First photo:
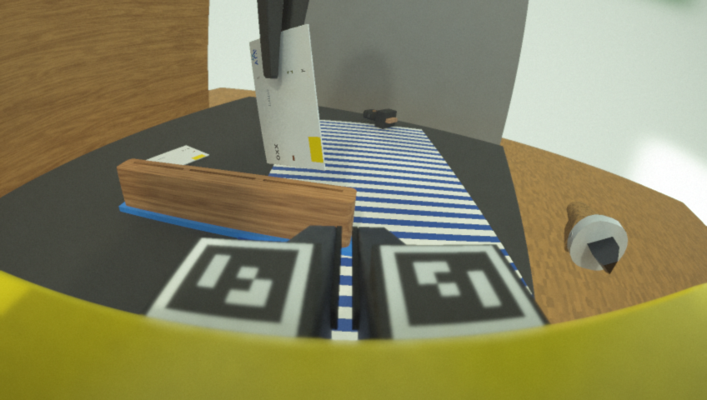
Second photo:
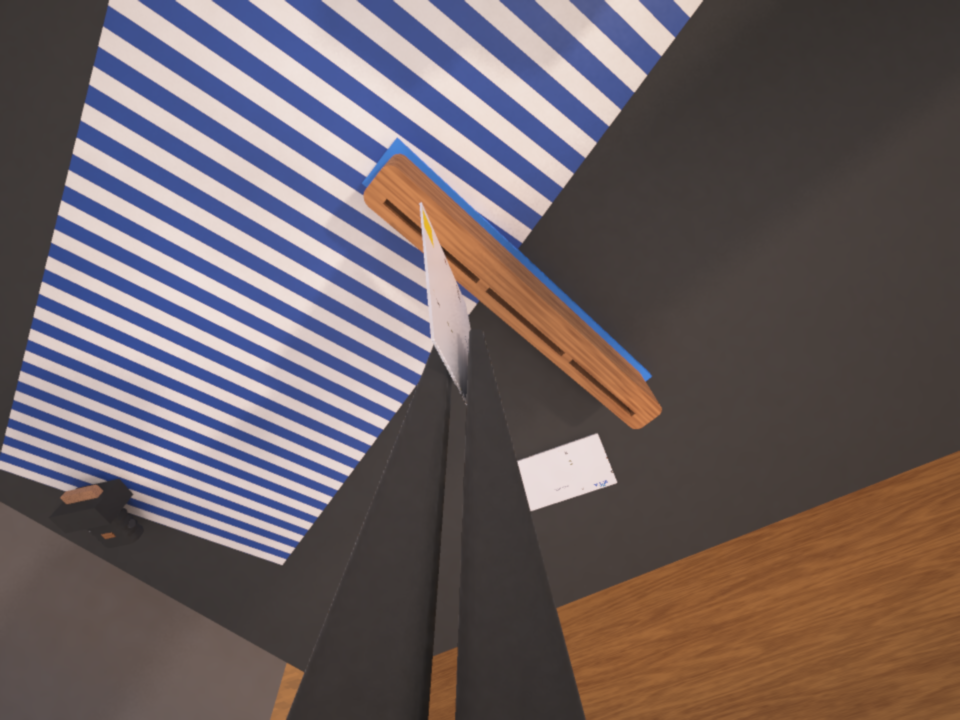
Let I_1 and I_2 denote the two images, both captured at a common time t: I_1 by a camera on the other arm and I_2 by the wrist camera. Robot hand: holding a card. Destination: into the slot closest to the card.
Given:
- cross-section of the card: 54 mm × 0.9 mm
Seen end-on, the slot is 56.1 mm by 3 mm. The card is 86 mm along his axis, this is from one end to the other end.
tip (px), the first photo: (293, 166)
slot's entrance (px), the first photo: (301, 185)
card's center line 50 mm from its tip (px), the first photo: (282, 89)
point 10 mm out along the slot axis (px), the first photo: (302, 171)
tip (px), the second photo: (444, 257)
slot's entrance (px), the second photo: (433, 243)
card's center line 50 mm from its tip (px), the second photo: (455, 328)
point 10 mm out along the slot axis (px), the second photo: (432, 250)
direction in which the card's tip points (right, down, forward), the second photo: [-0.13, -0.67, 0.73]
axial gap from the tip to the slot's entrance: 14 mm
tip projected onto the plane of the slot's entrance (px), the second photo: (445, 247)
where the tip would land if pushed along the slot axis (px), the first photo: (293, 185)

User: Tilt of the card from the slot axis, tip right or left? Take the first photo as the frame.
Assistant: right

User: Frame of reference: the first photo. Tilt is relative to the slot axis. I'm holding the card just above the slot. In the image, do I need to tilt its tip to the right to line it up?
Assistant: No

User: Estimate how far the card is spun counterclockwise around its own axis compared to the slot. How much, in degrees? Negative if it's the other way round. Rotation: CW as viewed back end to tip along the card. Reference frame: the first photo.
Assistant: -28.1

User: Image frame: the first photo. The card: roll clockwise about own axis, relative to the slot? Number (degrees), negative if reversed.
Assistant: 28.1

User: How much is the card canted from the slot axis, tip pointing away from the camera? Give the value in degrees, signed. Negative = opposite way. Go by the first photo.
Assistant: -7.6

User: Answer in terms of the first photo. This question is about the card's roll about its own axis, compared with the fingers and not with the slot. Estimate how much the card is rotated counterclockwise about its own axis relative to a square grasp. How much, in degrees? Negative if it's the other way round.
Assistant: 18.1
